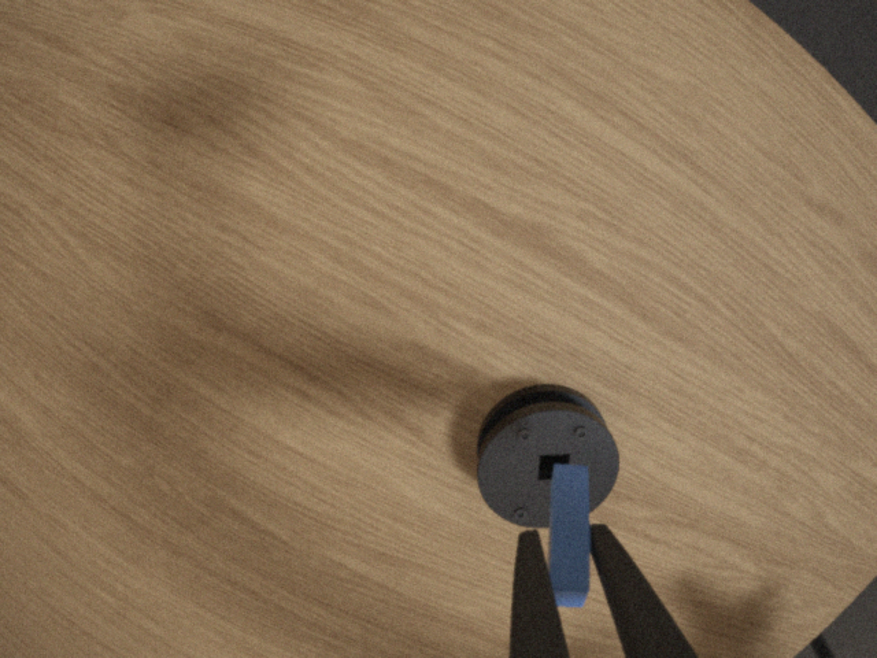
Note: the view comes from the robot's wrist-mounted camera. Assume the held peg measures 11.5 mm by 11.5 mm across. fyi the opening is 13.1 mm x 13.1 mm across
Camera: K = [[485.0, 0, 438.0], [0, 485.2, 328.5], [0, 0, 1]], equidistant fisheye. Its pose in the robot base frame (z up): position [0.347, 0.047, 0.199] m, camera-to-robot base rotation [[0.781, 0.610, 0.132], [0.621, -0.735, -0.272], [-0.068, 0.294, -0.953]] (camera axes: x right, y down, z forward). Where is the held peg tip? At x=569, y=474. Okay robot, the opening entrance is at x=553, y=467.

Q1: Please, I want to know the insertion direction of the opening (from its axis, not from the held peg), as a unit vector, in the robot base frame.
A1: [0.00, 0.00, -1.00]

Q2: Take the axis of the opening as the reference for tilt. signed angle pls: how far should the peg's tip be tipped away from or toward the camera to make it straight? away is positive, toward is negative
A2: +12°

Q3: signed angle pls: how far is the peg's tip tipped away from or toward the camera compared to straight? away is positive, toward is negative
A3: -12°

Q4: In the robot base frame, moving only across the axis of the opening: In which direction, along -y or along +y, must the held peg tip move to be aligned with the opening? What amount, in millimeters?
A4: -y, 13.8 mm

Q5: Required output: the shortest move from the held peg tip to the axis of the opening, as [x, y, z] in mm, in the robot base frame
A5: [12.6, -13.8, 0.0]

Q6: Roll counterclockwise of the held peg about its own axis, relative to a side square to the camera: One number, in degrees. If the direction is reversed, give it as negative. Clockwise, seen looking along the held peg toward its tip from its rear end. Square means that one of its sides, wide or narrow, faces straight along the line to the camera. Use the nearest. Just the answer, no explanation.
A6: -7

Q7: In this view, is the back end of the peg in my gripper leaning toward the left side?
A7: Yes

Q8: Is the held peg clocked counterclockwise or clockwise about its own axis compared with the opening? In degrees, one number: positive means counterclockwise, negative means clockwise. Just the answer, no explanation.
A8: -1

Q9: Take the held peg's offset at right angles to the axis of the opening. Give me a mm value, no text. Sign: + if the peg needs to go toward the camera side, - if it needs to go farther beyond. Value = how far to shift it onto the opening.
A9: -18.0

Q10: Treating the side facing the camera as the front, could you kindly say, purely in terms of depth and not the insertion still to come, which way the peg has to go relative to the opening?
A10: Toward the back
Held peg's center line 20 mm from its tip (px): x=568, y=521
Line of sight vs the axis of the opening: 35 deg
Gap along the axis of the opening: 33.1 mm
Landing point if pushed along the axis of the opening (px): x=555, y=429
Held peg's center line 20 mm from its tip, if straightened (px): x=579, y=509
